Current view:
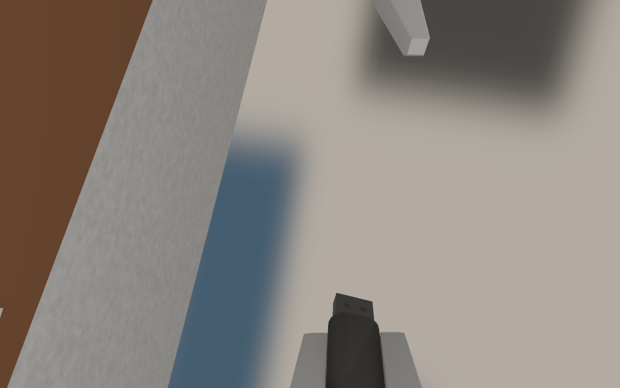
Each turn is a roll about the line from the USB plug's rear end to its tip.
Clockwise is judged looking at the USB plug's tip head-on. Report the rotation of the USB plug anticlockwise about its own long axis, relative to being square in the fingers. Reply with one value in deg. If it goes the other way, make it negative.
18

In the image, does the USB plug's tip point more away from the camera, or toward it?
Away

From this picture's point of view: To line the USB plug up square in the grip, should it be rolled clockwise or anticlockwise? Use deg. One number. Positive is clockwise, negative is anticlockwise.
-18

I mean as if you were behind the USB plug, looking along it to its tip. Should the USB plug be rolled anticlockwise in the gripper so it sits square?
Yes
